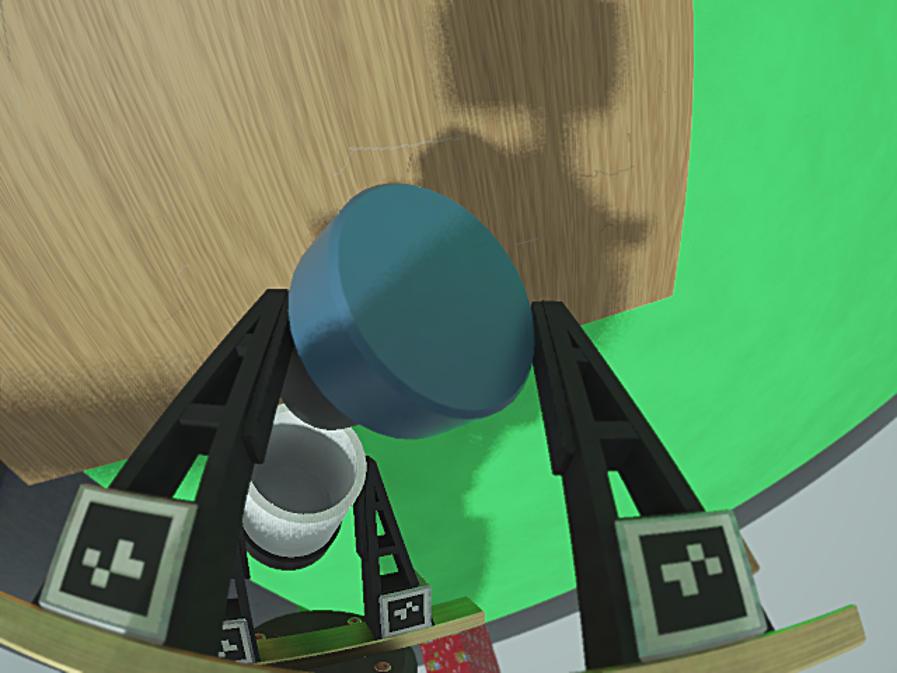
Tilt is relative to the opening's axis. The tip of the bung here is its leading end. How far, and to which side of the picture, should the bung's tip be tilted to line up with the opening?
19° to the right

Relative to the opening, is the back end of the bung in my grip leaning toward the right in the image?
Yes

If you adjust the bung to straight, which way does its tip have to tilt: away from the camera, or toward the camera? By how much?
Toward the camera, 7 degrees

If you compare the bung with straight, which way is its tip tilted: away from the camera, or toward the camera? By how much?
Away from the camera, 7 degrees

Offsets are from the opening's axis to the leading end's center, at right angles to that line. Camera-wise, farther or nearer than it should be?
Farther

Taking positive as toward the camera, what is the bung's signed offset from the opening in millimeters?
-7.6 mm
